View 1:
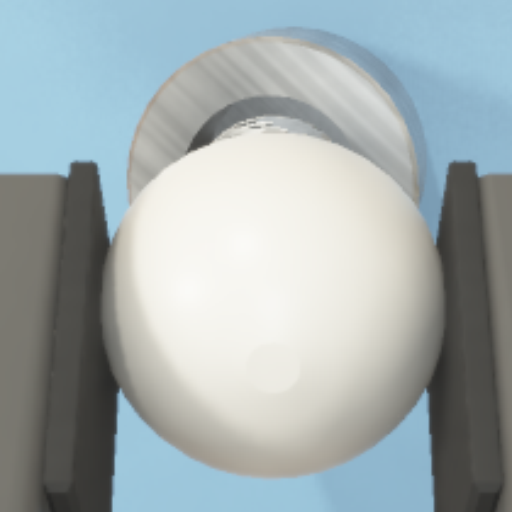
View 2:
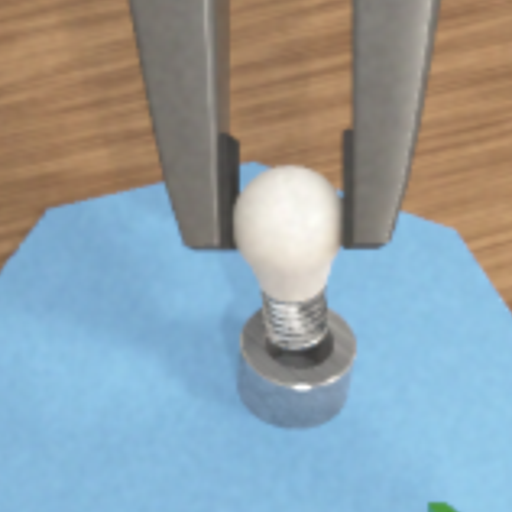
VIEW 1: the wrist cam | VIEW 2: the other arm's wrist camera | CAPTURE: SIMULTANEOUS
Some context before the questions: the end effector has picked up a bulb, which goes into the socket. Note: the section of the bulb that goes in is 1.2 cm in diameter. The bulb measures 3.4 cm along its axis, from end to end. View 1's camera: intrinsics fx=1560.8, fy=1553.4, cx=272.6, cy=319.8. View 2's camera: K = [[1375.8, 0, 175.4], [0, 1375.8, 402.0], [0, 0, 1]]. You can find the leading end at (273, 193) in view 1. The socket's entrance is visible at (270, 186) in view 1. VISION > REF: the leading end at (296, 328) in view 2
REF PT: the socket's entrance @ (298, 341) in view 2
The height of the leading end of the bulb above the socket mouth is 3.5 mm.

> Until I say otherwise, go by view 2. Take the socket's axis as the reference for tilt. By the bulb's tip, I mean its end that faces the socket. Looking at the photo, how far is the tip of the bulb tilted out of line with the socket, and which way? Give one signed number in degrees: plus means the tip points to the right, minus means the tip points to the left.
8°
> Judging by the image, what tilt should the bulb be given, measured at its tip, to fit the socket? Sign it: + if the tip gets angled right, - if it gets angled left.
-8°
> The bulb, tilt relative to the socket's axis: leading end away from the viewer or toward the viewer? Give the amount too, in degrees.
5° toward
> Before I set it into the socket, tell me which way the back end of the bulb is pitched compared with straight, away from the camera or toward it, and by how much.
Away from the camera by 5°
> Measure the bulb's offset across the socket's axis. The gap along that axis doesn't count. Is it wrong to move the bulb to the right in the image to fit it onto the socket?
No
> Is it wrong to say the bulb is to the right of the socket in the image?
Yes
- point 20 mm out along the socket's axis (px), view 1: (223, 235)
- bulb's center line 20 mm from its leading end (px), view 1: (273, 280)
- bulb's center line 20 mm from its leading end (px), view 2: (290, 244)
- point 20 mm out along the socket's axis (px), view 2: (308, 267)
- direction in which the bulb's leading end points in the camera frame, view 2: [0.11, 0.70, 0.71]
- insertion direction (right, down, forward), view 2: [-0.02, 0.61, 0.79]
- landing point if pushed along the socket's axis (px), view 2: (294, 341)
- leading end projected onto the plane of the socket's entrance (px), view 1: (279, 185)
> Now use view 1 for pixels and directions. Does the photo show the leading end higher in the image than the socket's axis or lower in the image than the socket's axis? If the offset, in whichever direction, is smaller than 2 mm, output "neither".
neither
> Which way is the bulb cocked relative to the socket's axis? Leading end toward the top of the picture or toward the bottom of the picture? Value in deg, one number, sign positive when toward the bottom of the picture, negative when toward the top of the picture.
-6
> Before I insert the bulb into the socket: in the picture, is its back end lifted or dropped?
Dropped
